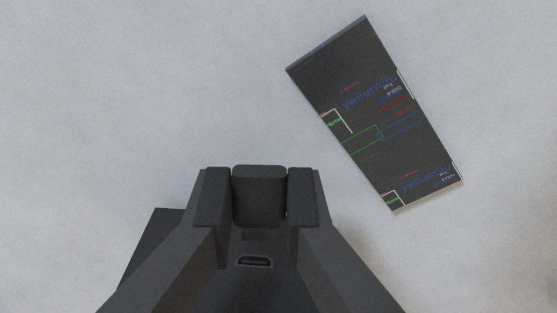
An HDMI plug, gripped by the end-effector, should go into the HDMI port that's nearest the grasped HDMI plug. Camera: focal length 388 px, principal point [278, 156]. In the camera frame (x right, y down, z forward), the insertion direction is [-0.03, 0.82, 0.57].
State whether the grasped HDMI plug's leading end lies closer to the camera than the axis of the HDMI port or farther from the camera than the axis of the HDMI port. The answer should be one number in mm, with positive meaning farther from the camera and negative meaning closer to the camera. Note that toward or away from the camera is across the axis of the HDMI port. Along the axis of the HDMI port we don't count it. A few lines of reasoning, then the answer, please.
Tip at [259, 237], HDMI port at [254, 260]
Gap along the axis ≈ 18.9 mm
Pushed straight in, it lands at [258, 267]
Its miss has a component of 6.6 px closer to the camera
Scale that way ≈ 1.81 px/mm
Offset = 6.6 / 1.81 = 3.6 mm
Final answer: -3.6
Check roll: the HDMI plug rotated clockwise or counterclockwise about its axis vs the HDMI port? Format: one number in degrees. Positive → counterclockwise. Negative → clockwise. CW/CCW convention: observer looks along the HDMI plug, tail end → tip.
4
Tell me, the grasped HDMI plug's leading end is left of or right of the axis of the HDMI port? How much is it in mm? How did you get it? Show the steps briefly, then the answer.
Tip at [259, 237], HDMI port at [254, 260]
Gap along the axis ≈ 18.9 mm
Pushed straight in, it lands at [258, 267]
Its miss has a component of 4.4 px right
Scale that way ≈ 2.27 px/mm
Offset = 4.4 / 2.27 = 1.9 mm
Final answer: Right, 1.9 mm
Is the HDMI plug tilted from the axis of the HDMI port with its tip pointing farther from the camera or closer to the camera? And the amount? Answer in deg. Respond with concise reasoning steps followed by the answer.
If it were straight, the HDMI plug would be seen about 43° from end-on
It's seen about 43° from end-on
Its tail end leans 43 - 43 = 0°
Final answer: 0°
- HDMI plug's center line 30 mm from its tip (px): [259, 179]
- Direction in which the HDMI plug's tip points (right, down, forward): [-0.03, 0.82, 0.57]
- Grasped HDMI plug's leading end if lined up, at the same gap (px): [254, 230]
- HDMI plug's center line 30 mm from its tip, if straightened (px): [259, 179]
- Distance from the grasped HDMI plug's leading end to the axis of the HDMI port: 4.1 mm
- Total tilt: 0°
